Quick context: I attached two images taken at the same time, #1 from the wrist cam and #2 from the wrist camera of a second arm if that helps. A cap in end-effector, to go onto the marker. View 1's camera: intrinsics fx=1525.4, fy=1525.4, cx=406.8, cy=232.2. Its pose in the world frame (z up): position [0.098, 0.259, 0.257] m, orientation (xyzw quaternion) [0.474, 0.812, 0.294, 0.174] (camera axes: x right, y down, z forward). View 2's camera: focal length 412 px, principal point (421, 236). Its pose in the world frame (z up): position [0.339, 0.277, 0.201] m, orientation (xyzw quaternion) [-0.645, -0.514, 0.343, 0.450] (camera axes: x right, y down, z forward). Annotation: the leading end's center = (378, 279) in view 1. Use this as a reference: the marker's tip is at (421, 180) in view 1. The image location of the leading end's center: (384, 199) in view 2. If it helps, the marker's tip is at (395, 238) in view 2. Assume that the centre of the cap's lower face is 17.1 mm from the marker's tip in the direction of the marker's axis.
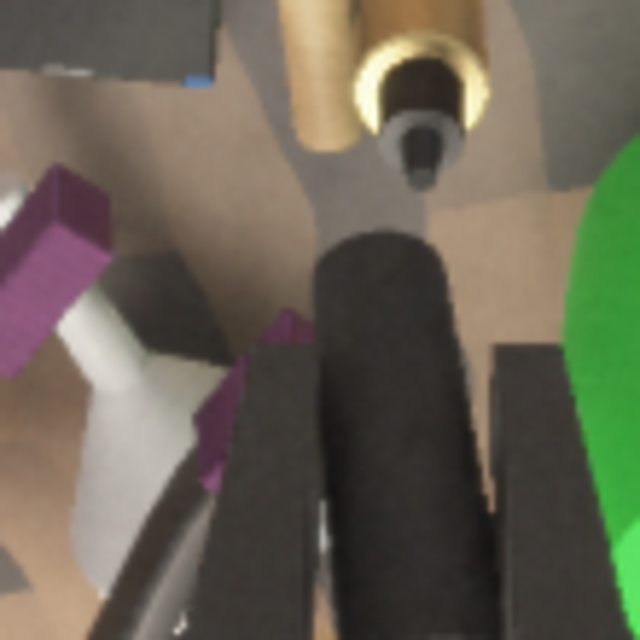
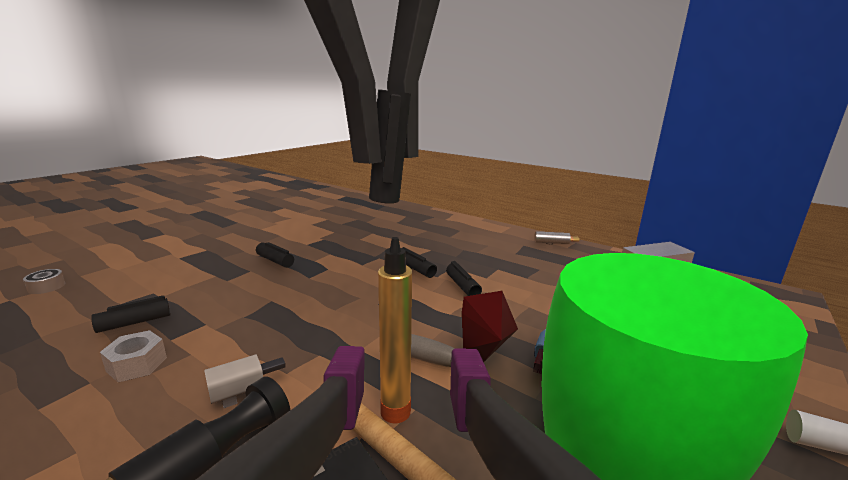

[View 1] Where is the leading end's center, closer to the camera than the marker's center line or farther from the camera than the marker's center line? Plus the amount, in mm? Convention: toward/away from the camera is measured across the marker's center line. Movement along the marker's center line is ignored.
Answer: 2.0 mm closer
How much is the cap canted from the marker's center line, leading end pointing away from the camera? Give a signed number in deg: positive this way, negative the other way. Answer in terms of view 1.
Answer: -2
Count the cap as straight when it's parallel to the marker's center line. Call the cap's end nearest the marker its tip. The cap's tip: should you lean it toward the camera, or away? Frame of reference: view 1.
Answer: away
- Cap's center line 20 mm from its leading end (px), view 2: (389, 149)
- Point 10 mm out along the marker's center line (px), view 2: (395, 215)
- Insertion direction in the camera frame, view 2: [-0.02, 0.93, 0.36]
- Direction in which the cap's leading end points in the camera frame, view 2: [-0.12, 0.94, 0.31]
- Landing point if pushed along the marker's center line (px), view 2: (384, 238)
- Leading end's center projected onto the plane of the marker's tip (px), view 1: (381, 164)
